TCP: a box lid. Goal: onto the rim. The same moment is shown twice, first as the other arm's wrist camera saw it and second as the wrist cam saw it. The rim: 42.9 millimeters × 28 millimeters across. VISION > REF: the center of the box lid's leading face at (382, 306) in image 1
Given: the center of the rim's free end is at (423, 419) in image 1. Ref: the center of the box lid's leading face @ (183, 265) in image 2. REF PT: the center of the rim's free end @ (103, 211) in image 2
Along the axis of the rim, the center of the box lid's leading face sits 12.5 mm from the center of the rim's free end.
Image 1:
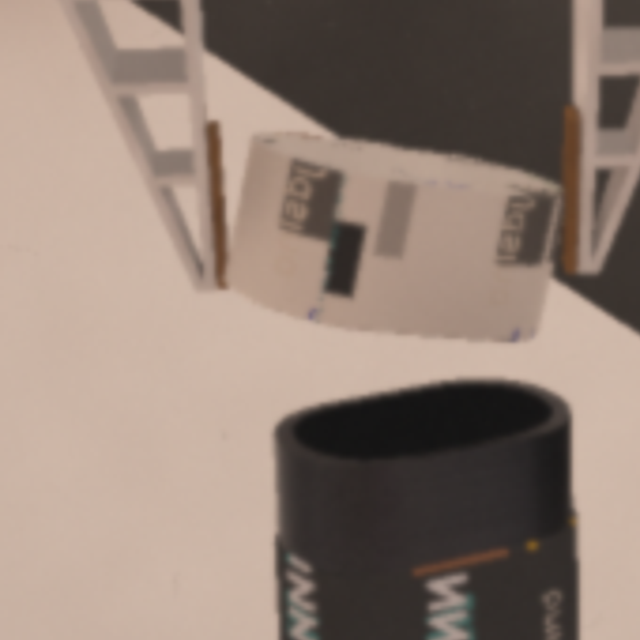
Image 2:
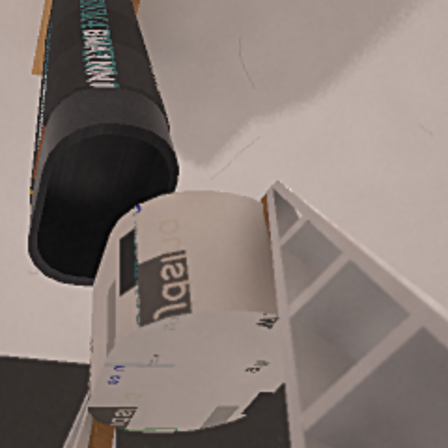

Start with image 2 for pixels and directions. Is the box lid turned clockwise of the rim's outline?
No.
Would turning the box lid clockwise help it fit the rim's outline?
Yes.
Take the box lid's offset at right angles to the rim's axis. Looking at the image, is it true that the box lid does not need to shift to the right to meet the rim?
Yes
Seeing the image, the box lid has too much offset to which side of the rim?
The right
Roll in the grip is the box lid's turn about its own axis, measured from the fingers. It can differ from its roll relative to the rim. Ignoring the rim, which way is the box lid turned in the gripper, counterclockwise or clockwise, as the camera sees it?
It's turned counterclockwise in the gripper.
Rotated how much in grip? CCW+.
+24°
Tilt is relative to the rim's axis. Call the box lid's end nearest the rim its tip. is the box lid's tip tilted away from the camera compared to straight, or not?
no
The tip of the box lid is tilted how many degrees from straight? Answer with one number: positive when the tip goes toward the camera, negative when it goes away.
+13°
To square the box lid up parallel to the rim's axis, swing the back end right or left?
right
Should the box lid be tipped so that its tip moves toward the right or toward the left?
Its tip should move toward the left.
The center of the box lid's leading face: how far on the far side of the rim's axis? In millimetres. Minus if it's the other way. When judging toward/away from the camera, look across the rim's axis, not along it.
7.0
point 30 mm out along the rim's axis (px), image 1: (416, 214)
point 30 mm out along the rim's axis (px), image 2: (113, 333)
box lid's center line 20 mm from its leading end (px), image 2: (193, 371)
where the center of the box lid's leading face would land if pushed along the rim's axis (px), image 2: (172, 223)
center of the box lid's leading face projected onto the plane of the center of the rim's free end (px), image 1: (386, 386)
